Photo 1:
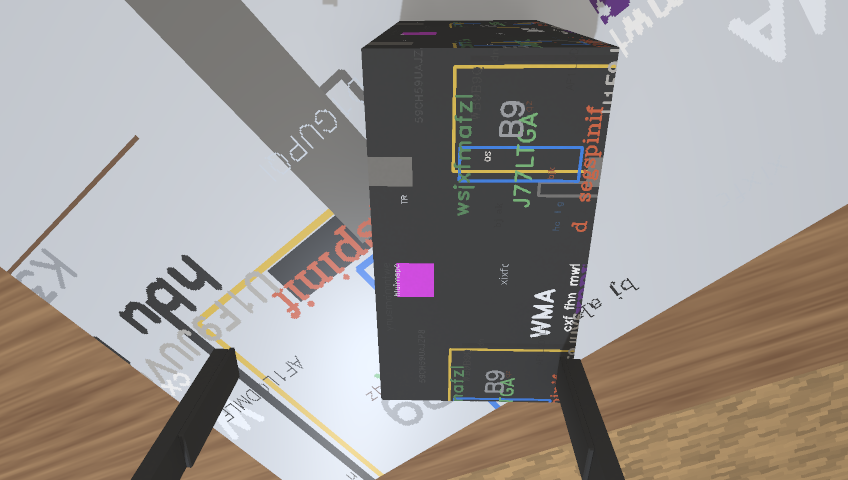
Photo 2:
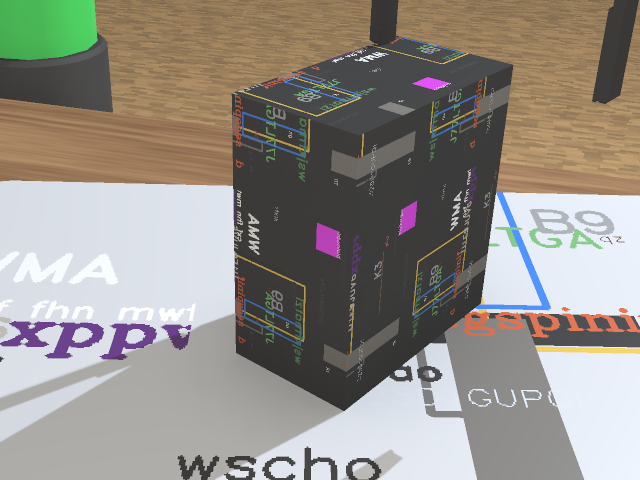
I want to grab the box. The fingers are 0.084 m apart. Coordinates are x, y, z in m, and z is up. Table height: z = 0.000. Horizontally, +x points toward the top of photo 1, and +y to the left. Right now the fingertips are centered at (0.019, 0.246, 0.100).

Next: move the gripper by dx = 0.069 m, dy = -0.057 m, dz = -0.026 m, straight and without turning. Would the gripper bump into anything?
Yes.

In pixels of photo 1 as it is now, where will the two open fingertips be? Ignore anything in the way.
(458, 77) and (803, 83)

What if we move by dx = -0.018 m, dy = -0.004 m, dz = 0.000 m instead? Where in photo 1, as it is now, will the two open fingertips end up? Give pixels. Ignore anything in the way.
(260, 413) and (563, 423)

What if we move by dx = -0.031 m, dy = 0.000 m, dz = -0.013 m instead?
(268, 412) and (537, 420)

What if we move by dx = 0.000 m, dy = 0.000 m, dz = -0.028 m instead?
(269, 304) and (539, 311)

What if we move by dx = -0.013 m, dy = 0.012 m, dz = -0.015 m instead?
(221, 362) and (500, 370)

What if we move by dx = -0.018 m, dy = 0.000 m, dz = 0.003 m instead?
(244, 419) and (551, 429)

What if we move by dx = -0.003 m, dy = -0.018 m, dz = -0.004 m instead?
(307, 363) and (619, 372)
